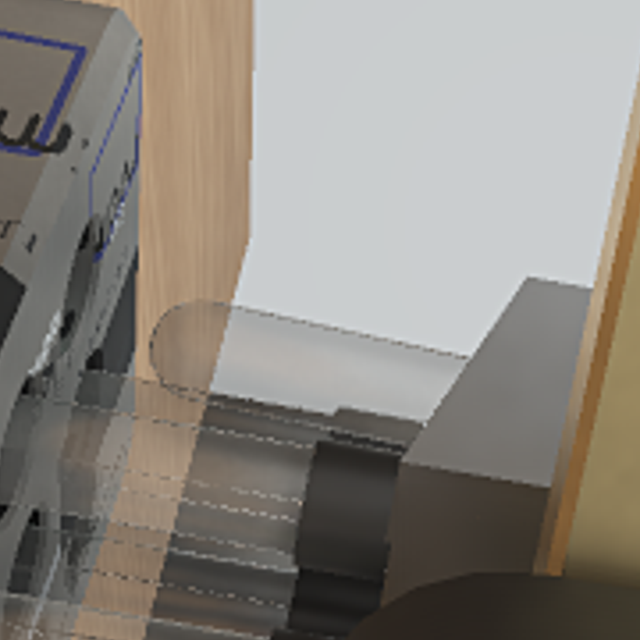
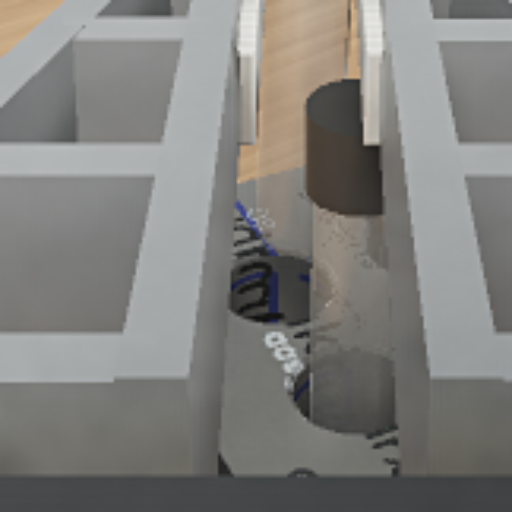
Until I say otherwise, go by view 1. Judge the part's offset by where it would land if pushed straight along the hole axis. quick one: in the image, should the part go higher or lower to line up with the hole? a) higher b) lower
a

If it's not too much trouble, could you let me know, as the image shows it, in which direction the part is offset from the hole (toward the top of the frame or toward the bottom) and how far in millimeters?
Toward the bottom of the frame, 3.1 mm

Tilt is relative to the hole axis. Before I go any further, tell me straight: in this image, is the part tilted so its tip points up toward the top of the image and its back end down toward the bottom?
Yes

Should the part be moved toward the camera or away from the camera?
away from the camera
